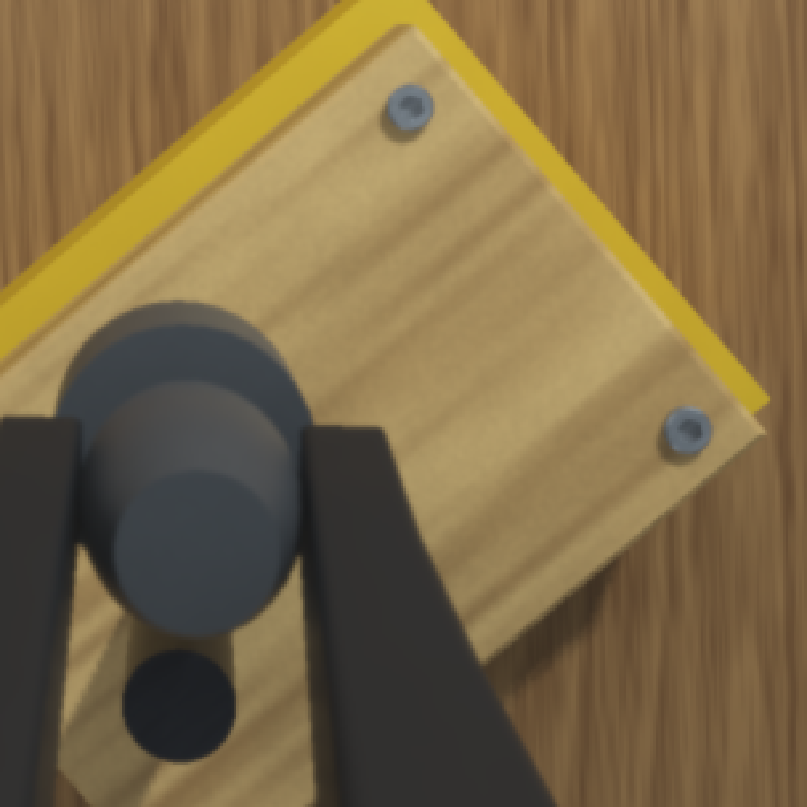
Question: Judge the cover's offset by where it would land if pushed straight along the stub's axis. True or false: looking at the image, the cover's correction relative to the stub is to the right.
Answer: True
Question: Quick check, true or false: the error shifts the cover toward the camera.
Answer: True
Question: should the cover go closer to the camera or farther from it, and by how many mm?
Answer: farther from the camera, 24.7 mm
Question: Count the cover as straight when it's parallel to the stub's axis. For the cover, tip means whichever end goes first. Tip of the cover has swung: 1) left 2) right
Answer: 1
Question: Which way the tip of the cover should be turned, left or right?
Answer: It should be turned to the right.
